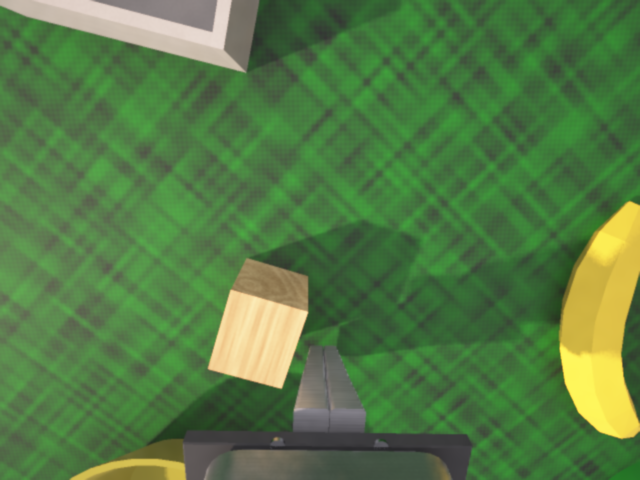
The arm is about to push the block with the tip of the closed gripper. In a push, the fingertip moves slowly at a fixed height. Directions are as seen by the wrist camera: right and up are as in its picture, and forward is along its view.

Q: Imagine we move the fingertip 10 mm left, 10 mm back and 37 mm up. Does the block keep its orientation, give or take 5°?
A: No.

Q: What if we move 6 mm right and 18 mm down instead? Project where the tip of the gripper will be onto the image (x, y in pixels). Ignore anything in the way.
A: (335, 396)

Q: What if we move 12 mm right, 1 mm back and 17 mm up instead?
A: (347, 324)
